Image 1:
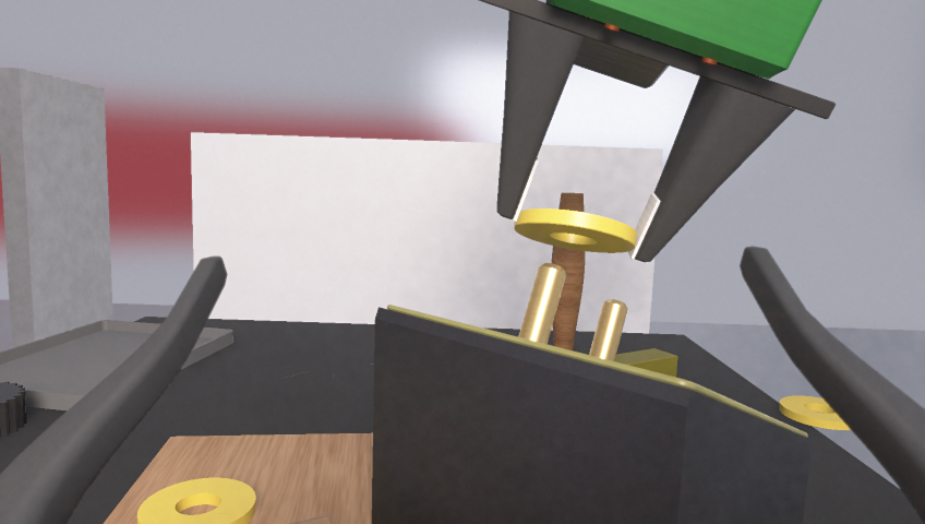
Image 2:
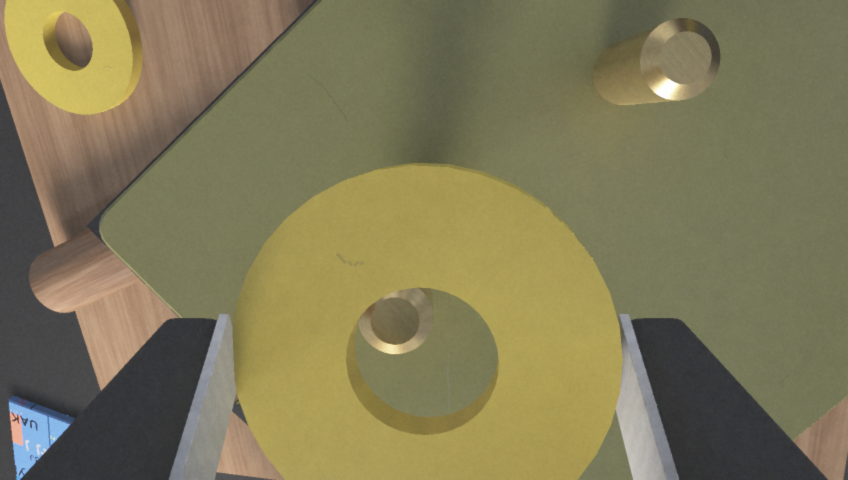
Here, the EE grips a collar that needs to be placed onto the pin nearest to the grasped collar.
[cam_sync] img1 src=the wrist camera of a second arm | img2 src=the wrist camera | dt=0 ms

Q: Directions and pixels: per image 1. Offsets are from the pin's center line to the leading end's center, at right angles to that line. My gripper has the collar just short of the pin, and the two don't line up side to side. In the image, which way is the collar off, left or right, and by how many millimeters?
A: Right, 4.3 mm
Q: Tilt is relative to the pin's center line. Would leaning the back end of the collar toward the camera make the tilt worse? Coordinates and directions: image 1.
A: Yes
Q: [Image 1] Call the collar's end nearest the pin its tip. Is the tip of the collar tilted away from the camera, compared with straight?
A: Yes
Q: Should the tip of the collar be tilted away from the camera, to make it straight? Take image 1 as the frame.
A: No
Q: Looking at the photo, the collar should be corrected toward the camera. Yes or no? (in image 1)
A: Yes
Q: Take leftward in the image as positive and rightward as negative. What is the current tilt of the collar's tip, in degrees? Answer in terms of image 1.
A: -5.6°
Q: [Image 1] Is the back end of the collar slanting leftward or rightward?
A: It slants leftward.
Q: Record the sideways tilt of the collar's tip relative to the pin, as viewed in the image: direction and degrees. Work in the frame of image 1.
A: Right, 5.6°
